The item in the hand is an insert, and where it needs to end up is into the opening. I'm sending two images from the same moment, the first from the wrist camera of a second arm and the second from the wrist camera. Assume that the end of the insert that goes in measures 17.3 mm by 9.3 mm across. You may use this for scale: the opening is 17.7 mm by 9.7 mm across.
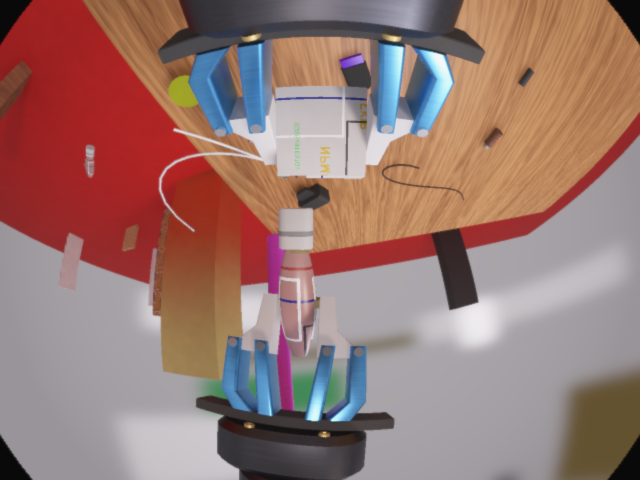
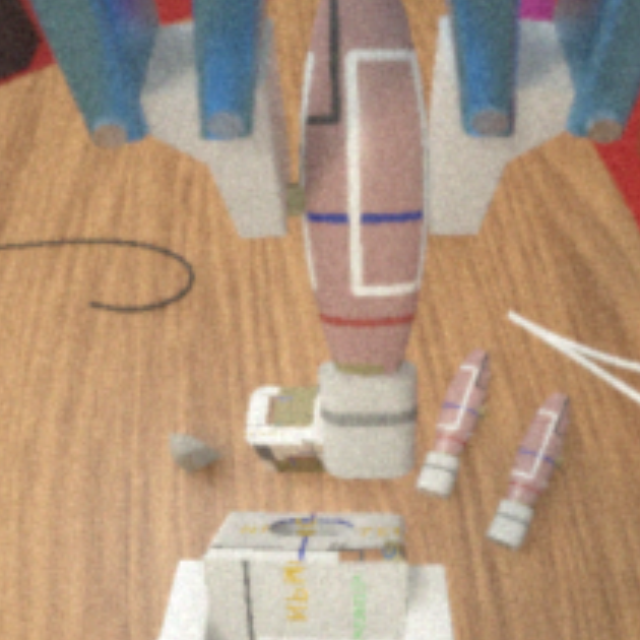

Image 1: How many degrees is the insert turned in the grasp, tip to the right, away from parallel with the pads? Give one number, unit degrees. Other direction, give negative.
-1

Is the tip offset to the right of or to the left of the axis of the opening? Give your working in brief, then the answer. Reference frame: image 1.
Tip at (295, 208), opening at (321, 173)
Gap along the axis ≈ 15.9 mm
Pushed straight in, it lands at (294, 176)
Its miss has a component of 26.6 px to the left
Scale that way ≈ 2.05 px/mm
Offset = 26.6 / 2.05 = 13.0 mm
Final answer: left

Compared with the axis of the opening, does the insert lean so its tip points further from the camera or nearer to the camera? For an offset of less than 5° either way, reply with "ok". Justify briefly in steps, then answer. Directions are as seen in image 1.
Tip at (295, 208)
50 mm back along its center line: (297, 302)
If it were straight, that would be at (299, 290)
The difference has a component of 13.9 px nearer to the camera
At about 1.1 px/mm, that's 13.9 / 1.1 = 12.6 mm
Its rear end leans asin(12.6 / 50) = 15° that way, so its tip points further from the camera
Final answer: further

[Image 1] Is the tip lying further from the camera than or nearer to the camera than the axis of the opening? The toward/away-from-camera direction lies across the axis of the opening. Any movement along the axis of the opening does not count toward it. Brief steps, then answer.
Image 1: tip at (295, 208), opening at (321, 173)
Image 2: tip at (369, 465), opening at (311, 527)
Let g be the gap along the axis, d the offset away from image 1's camera, and s the offset to the right in image 1
s ≈ -13.0 mm
In image 1 it looks 16.9 mm out along the axis: 0.99 g - 0.15 d - 0.01 s = 16.9
In image 2 it looks 11.2 mm out along the axis: 0.93 g + 0.37 d + 0.07 s = 11.2
Solving: g = 15.9 mm, d = -7.1 mm
Final answer: nearer

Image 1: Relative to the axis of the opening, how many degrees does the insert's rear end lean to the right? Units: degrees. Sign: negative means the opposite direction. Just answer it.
-1

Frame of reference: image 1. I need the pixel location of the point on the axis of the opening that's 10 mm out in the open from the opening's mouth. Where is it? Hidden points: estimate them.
(321, 193)

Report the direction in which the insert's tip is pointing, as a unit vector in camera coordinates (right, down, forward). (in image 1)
[0.00, -0.98, -0.18]

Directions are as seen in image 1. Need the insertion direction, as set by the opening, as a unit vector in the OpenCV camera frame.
[0.00, -0.91, -0.42]

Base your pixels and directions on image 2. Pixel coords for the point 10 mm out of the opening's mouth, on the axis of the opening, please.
(309, 481)

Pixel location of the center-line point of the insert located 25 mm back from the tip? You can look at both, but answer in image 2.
(367, 341)

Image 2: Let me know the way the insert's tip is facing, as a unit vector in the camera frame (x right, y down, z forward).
[0.02, 0.86, 0.52]

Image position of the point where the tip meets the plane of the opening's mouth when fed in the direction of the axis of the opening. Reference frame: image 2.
(370, 543)
